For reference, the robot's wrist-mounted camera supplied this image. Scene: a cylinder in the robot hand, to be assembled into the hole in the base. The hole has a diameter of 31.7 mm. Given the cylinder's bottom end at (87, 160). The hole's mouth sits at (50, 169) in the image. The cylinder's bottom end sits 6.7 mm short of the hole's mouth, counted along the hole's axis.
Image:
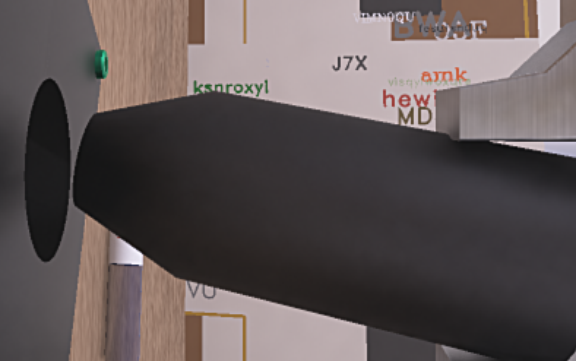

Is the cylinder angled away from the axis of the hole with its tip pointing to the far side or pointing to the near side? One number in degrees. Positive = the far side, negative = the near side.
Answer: 2
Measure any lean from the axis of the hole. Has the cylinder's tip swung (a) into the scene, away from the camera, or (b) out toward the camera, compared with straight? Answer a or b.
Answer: a
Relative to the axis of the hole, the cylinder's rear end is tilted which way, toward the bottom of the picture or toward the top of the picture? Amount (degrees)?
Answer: 11° down
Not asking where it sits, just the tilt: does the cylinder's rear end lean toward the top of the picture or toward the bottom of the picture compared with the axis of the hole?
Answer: Down
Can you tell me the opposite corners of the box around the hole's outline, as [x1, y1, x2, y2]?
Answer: [24, 78, 70, 262]
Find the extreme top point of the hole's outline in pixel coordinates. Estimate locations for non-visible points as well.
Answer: (51, 78)
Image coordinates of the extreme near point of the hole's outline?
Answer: (24, 169)
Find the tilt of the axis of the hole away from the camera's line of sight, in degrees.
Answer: 76
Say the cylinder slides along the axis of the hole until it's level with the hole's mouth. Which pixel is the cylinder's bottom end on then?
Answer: (50, 159)
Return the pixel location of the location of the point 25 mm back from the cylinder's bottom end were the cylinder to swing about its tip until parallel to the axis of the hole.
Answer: (236, 162)
